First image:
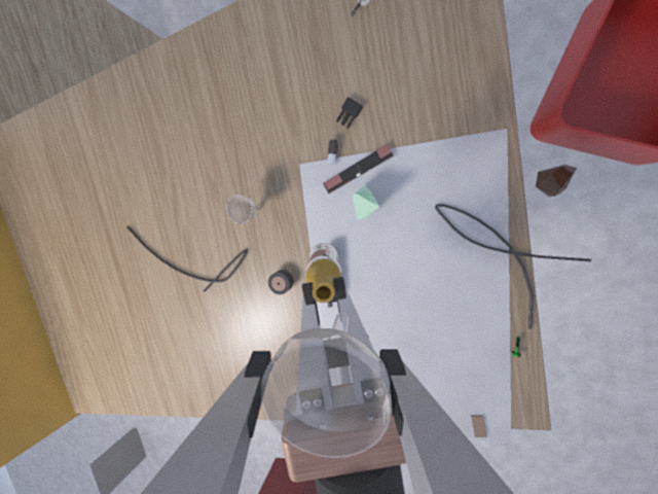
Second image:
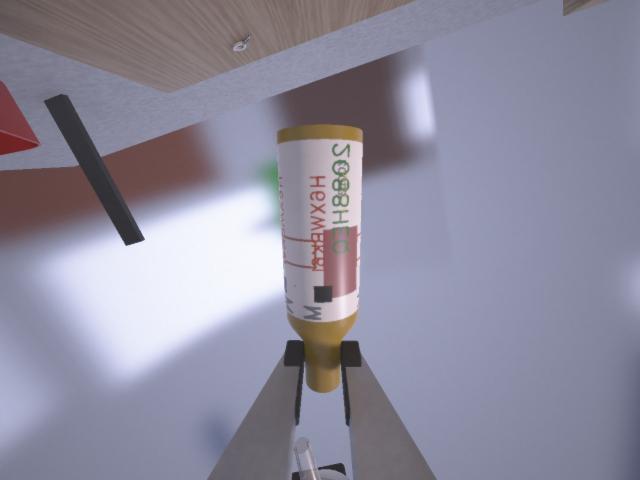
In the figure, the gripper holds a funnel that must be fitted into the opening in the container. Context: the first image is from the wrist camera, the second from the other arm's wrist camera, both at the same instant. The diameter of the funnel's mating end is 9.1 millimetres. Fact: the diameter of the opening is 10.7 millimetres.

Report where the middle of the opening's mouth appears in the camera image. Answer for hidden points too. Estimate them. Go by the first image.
(323, 292)
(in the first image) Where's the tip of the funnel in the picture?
(341, 318)
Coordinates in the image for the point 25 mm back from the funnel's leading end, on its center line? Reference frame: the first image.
(336, 343)
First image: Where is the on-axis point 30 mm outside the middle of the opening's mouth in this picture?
(323, 313)
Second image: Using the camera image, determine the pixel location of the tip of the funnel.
(301, 445)
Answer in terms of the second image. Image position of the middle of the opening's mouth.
(323, 378)
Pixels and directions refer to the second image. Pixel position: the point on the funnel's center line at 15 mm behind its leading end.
(307, 468)
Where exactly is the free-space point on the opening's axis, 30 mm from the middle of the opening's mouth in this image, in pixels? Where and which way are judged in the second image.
(323, 433)
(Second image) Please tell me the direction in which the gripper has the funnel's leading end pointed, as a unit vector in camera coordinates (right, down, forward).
[-0.18, -0.95, -0.26]
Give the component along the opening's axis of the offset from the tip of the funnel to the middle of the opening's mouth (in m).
0.031 m
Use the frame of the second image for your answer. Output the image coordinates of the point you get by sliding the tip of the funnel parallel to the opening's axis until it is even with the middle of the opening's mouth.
(299, 386)
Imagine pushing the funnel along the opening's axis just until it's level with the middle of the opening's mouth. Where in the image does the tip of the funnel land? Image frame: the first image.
(339, 296)
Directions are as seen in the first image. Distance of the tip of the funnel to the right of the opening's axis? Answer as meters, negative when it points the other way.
0.010
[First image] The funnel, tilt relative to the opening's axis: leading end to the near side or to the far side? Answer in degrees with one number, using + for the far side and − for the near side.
0.7
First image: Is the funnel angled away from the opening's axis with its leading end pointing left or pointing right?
right
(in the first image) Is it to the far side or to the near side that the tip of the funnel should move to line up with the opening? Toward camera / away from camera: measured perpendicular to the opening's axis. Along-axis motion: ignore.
near side
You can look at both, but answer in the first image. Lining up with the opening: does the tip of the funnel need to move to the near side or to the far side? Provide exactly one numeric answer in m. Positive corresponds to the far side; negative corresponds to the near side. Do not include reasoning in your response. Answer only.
-0.003
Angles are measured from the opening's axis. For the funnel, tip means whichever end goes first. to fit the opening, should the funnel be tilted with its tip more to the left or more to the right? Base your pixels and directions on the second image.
right
